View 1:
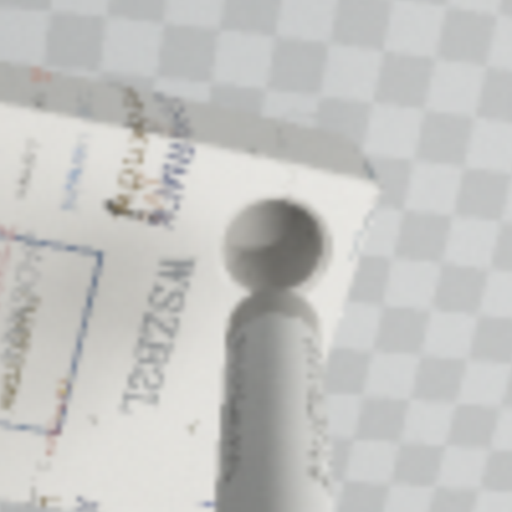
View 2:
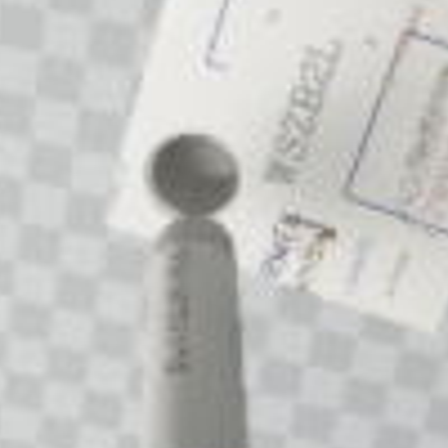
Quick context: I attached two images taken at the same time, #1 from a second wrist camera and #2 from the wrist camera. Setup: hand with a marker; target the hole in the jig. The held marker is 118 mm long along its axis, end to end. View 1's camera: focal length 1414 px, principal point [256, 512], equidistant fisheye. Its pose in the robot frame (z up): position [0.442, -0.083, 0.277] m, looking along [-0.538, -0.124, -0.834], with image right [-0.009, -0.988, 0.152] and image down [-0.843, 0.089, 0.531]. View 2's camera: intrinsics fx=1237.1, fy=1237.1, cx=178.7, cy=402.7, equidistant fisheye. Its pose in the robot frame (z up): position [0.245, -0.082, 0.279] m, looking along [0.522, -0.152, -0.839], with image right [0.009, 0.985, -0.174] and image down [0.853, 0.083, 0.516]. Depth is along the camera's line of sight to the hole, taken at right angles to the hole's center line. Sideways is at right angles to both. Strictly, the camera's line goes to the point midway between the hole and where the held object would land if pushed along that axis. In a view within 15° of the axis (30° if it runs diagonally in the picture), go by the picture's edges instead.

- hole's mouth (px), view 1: [273, 250]
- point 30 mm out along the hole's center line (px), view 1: [302, 315]
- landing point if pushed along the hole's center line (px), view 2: [221, 182]
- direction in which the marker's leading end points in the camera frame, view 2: [0.01, -0.53, 0.85]
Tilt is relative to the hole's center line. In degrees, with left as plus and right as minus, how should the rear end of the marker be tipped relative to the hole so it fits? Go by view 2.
+8.9°
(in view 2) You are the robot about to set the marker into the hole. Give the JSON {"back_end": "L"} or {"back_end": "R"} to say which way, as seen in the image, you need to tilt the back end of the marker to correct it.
{"back_end": "L"}
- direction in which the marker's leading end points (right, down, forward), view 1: [0.01, -0.53, 0.85]
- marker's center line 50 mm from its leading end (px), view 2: [194, 387]
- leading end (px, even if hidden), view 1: [273, 328]
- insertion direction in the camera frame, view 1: [-0.15, -0.53, 0.83]
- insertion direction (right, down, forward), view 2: [0.17, -0.52, 0.84]
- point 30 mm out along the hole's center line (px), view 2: [169, 233]
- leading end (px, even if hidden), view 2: [194, 250]
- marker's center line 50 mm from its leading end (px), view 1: [273, 483]
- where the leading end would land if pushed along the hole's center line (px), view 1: [242, 249]
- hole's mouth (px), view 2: [194, 178]
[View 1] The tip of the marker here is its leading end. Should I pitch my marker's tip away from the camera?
No.
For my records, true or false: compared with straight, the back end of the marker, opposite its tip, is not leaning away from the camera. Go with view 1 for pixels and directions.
True
